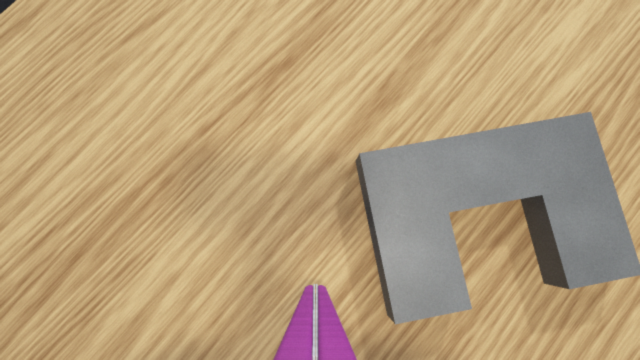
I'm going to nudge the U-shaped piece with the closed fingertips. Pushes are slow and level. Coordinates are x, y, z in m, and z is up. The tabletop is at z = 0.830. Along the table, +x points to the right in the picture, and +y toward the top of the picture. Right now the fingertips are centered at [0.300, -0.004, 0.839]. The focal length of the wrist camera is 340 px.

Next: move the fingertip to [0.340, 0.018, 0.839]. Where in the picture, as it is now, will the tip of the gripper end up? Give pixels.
[420, 230]

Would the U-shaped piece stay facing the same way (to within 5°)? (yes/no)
yes
